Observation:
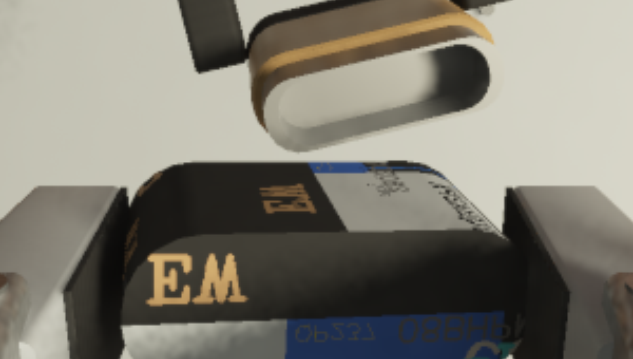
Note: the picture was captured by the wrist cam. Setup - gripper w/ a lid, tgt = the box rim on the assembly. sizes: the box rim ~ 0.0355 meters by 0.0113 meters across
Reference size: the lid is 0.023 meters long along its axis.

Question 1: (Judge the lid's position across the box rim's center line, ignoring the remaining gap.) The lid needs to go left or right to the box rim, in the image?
Right

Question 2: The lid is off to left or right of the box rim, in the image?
Left

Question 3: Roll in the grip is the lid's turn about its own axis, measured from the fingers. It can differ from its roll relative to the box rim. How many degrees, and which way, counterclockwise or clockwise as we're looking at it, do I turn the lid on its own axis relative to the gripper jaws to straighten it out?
3 degrees counterclockwise

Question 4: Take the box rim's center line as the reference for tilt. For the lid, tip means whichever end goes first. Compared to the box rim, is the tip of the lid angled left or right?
Left.

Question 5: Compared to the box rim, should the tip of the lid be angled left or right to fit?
Right.

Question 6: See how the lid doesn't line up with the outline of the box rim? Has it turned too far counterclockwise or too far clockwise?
clockwise

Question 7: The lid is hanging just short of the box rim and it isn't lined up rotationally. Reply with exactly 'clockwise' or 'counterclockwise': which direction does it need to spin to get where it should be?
counterclockwise

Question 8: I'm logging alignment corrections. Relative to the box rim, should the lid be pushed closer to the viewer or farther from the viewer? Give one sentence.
It should be pushed closer to the viewer.

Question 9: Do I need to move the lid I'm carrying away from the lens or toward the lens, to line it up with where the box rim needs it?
I need to move it toward the lens.
